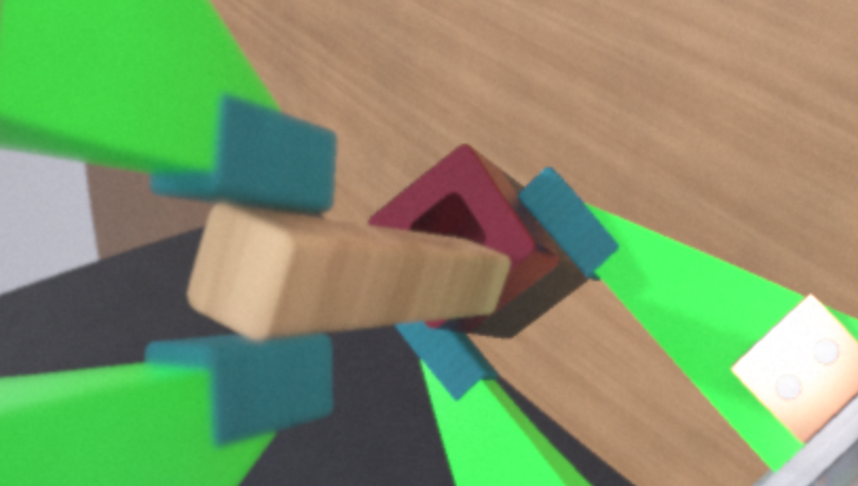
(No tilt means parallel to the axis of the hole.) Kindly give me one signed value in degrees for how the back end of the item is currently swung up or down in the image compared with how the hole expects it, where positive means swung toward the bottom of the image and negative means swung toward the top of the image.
+6°

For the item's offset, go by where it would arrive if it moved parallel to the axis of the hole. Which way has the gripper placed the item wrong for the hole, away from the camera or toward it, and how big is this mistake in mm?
Toward the camera, 8.0 mm.

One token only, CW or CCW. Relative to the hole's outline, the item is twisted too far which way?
CCW

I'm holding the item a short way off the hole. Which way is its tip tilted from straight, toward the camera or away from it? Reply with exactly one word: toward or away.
away

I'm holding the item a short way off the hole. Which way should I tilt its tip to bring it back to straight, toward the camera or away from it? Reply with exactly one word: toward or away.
toward

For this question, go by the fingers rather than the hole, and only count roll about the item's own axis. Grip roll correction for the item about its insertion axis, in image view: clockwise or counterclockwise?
counterclockwise

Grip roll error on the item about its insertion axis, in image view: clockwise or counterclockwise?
clockwise

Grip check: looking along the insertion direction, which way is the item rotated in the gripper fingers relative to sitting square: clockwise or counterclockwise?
Clockwise

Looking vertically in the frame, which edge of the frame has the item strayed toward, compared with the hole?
The bottom edge

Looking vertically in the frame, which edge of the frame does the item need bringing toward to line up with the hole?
The top edge
